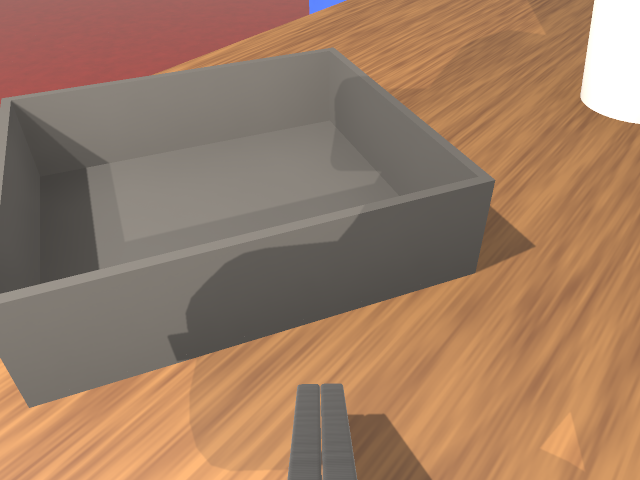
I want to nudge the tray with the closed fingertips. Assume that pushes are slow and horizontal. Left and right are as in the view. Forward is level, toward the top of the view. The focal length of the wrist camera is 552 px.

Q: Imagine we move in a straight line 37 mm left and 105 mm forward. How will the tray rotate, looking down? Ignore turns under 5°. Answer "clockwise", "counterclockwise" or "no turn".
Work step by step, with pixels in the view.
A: The push goes from (320, 416) to (230, 196).
In the view, it goes mostly up.
The center of mass is at (224, 194). Projected to the push's height, it's at (223, 190).
The push's line passes through the center of mass.
Pushing up, through the center of mass, slides it with almost no turn.
Answer: no turn
